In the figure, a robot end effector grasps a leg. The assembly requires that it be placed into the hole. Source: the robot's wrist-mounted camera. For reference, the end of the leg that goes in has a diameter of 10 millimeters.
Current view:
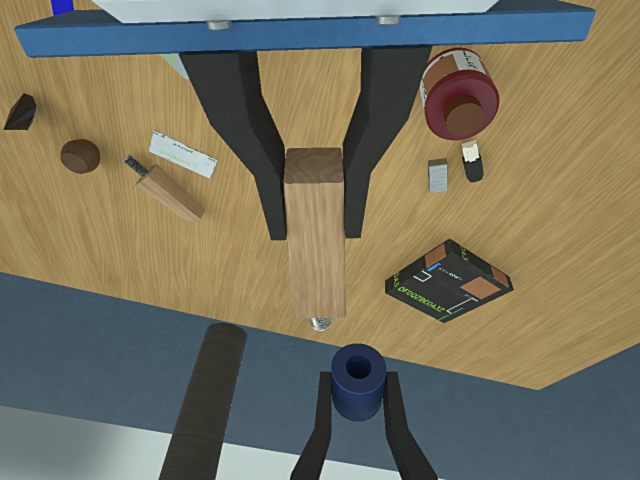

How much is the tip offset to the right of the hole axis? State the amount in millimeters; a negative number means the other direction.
-16.9

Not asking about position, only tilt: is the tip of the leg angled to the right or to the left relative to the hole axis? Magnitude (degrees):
1° left

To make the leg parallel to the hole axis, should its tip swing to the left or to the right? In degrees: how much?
1° right

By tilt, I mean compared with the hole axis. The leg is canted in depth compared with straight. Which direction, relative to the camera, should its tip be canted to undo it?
Toward the camera

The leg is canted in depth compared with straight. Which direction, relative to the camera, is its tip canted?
Away from the camera

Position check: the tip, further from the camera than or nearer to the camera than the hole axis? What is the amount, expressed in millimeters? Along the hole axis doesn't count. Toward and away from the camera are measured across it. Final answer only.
22.4 mm further

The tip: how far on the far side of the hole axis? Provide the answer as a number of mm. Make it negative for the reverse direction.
+22.4
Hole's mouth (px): [358, 366]
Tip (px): [320, 321]
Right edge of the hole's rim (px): [371, 366]
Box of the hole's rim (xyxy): [345, 355, 371, 378]
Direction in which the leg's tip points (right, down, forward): [0.01, 0.66, 0.75]
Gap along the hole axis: 0.8 mm
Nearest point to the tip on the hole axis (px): [358, 365]
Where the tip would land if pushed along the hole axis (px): [320, 322]
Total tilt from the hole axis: 8°
